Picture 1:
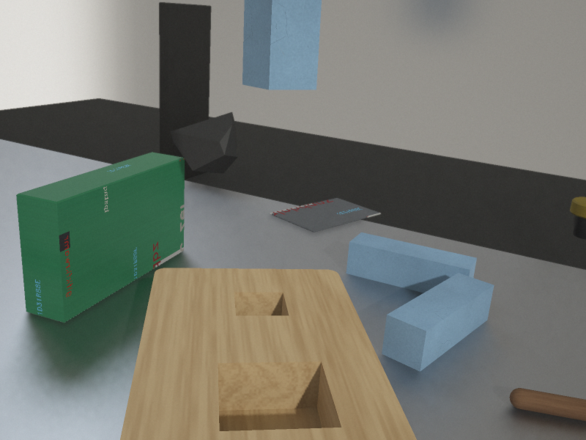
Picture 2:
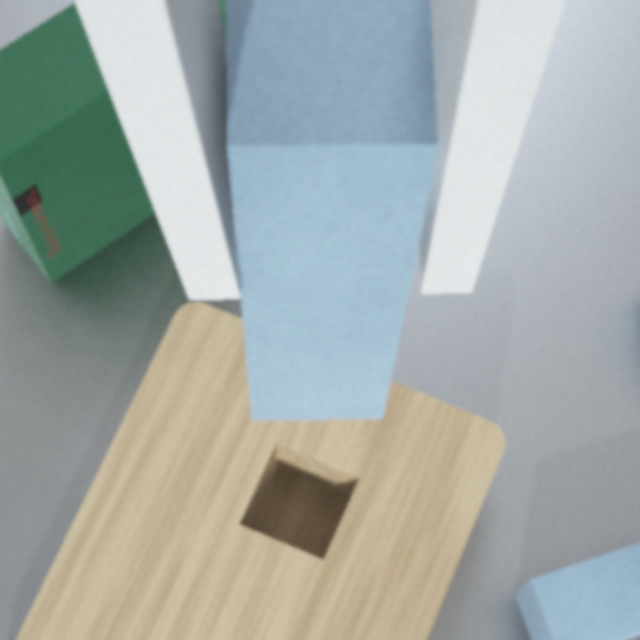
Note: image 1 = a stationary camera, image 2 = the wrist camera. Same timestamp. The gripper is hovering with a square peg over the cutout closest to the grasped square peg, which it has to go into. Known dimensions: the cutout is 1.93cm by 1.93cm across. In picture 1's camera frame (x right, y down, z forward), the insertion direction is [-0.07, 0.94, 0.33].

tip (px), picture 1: [278, 87]
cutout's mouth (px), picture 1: [260, 303]
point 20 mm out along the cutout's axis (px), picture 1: [263, 254]
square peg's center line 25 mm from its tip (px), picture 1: [282, 8]
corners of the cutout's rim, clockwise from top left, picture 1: [234, 292], [283, 292], [288, 315], [235, 315]
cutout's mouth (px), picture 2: [299, 501]
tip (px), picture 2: [315, 359]
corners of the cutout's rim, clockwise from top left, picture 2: [275, 443], [359, 478], [323, 560], [238, 524]
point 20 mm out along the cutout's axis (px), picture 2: [299, 474]
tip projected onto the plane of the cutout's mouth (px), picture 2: [309, 504]
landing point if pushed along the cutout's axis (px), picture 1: [266, 303]
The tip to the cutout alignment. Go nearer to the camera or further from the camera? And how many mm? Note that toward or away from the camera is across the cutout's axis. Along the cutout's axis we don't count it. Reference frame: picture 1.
nearer, 0.5 mm
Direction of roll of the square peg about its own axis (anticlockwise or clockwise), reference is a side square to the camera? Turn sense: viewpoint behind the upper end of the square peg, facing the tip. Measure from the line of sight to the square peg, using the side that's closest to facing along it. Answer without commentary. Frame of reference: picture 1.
anticlockwise
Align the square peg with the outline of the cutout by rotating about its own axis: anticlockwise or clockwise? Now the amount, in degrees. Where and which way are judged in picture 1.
clockwise, 25 degrees
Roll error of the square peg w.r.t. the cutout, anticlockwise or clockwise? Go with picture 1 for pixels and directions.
anticlockwise
